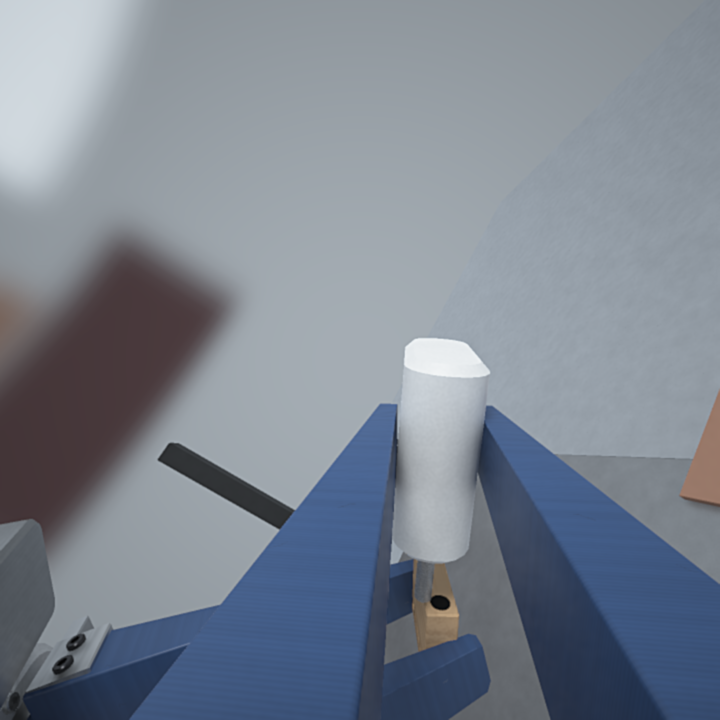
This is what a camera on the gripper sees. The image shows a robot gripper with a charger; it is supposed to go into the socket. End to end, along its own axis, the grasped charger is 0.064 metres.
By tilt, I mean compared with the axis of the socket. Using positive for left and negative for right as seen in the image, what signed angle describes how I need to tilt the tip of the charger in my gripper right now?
-2.9°

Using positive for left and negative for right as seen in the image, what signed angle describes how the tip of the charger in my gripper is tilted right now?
2.9°

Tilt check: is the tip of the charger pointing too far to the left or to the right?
left

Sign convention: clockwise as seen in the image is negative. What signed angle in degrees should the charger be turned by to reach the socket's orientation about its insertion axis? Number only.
6.3

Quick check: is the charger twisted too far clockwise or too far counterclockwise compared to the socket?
clockwise

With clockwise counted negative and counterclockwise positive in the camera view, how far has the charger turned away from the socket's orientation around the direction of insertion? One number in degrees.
-6.3°

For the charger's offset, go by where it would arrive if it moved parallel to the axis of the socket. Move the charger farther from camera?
Yes

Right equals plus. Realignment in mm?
3.5 mm
